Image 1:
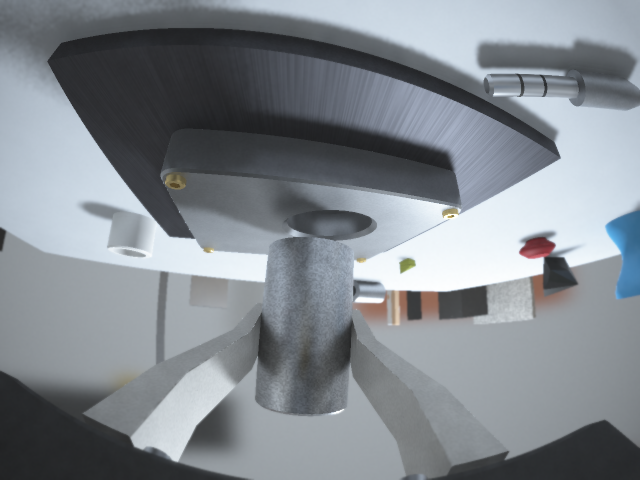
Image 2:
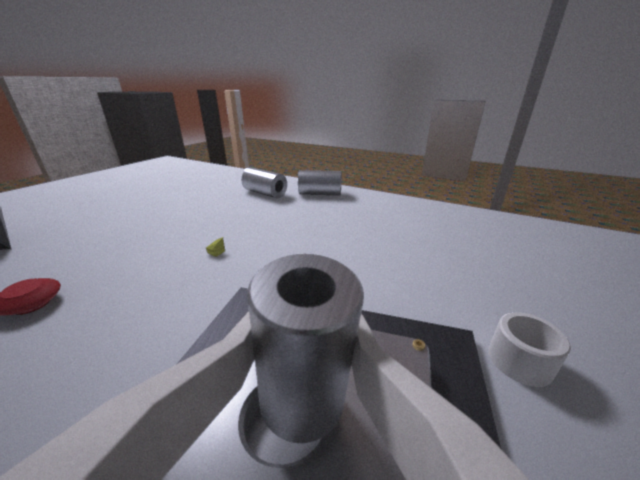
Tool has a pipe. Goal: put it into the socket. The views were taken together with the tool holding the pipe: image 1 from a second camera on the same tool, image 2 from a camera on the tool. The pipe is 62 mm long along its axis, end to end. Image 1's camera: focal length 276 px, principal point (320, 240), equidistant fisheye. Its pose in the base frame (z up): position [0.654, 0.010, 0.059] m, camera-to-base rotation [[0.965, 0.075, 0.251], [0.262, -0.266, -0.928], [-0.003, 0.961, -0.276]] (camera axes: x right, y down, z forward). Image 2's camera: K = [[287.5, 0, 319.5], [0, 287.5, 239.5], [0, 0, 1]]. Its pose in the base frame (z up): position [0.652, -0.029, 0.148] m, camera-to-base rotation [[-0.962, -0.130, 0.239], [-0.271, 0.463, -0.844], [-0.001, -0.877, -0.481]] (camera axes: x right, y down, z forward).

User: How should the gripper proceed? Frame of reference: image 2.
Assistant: Swing the pipe's tail end 2.5° left and 4.8° away from the camera, pivoting on its tip. Move the pipe 8 mm left and 1 mm toward the camera. Then slide it straight in.
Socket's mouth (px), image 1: (329, 227)
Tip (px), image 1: (311, 252)
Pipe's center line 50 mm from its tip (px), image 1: (302, 375)
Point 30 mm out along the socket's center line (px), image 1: (329, 300)
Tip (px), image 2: (302, 395)
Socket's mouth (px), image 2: (285, 413)
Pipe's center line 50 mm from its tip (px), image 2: (305, 312)
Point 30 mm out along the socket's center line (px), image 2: (280, 367)
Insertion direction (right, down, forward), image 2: [0.00, 0.88, 0.48]
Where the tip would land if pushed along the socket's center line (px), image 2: (302, 409)
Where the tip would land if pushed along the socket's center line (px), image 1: (311, 229)
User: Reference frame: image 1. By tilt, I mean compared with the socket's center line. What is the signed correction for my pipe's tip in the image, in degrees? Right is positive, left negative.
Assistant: -3.2°
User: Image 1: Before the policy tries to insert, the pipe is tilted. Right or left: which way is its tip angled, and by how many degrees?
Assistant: Right, 3.2 degrees
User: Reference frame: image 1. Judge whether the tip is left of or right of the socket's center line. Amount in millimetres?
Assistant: Left, 8 mm
